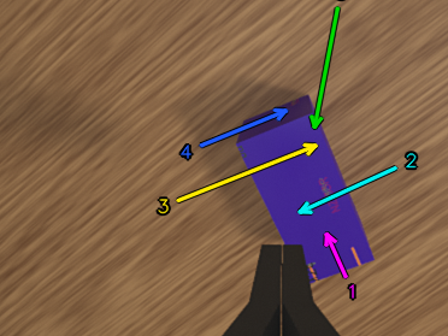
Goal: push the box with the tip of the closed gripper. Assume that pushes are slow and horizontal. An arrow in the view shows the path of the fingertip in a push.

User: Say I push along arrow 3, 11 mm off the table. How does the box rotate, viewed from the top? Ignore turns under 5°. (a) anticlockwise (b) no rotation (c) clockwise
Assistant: c

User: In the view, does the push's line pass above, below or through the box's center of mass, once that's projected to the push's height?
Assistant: Above it

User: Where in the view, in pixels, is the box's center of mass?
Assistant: [306, 187]

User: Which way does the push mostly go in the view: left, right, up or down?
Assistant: right
